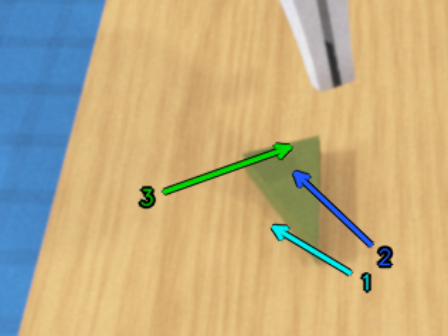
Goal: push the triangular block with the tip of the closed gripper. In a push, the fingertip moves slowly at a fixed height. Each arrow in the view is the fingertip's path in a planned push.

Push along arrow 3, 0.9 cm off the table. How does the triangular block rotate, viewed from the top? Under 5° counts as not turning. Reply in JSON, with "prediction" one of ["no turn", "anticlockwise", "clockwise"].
{"prediction": "clockwise"}

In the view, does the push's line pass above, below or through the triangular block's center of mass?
Above it

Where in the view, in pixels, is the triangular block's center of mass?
(293, 186)

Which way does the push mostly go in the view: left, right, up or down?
right

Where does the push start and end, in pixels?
From (164, 191) to (288, 147)
